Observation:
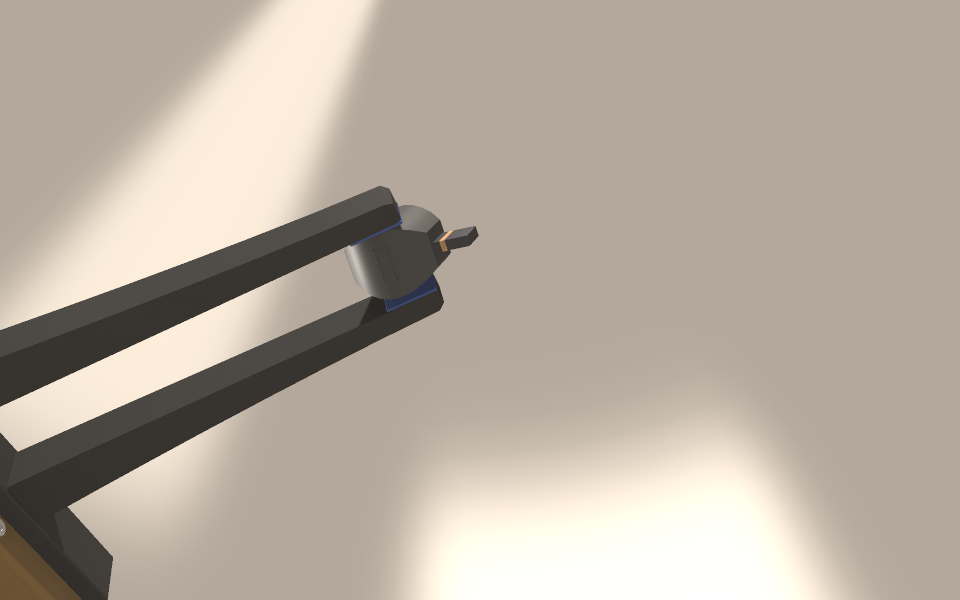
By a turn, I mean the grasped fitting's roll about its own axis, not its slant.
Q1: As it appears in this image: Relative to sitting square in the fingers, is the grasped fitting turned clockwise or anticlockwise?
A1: clockwise
